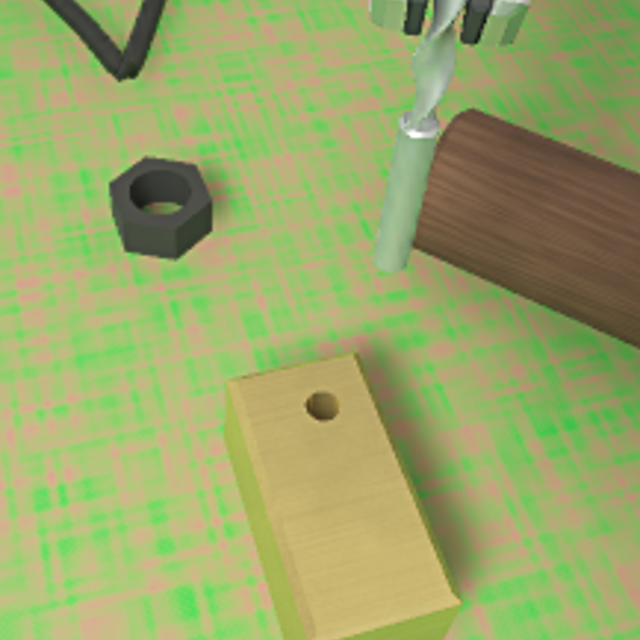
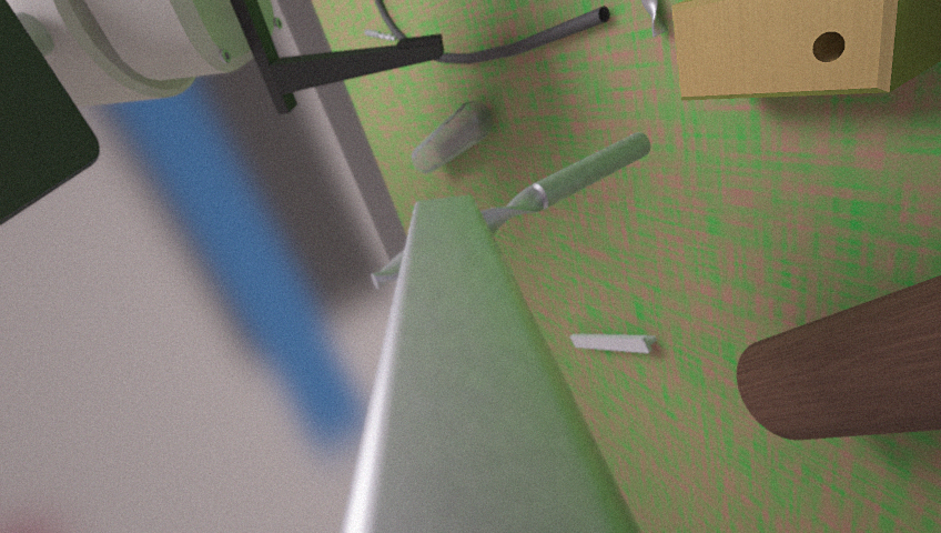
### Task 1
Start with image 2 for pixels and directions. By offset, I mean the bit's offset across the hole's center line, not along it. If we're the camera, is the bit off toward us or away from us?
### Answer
away from us
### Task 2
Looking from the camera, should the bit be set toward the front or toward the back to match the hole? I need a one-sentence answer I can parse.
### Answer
It should be set toward the front.
